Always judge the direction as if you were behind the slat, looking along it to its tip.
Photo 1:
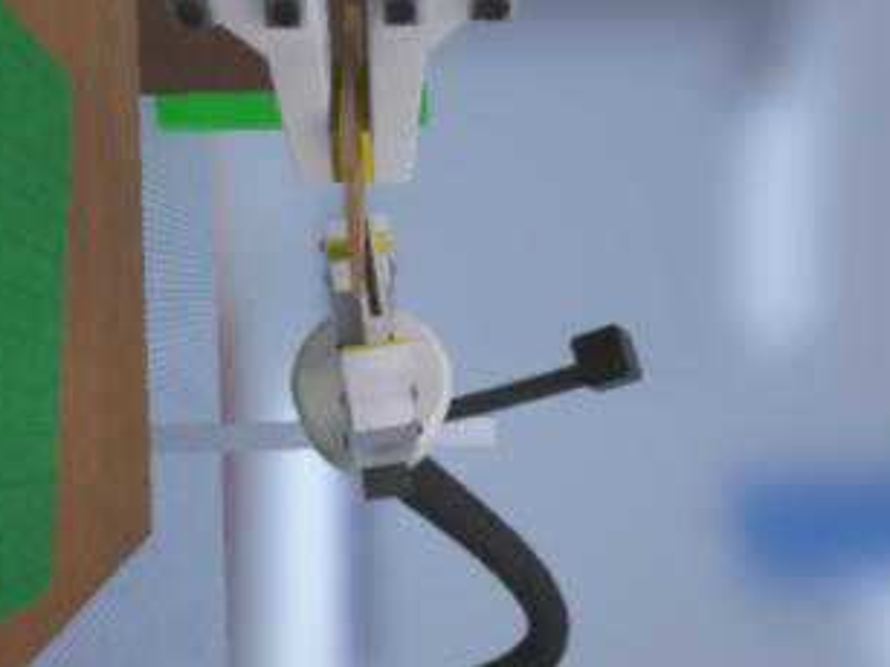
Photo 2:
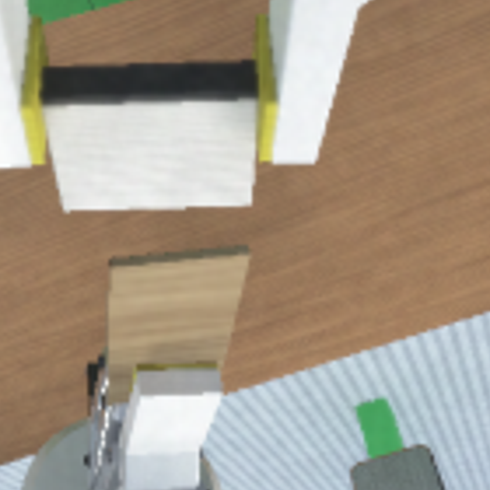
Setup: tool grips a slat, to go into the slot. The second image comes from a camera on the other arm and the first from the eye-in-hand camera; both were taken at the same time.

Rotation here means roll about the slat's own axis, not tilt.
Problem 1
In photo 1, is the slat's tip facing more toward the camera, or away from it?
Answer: Away
